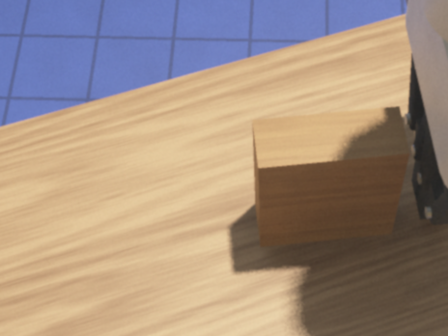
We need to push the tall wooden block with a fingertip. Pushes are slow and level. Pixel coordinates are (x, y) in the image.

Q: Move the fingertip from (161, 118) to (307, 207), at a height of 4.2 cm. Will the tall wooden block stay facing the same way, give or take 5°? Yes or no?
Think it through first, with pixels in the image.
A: In the image, it goes mostly right.
The center of mass is at (326, 180). Projected to the push's height, it's at (327, 166).
The push's line passes below the center of mass.
Pushing right, below the center of mass, turns it counterclockwise.
Answer: No
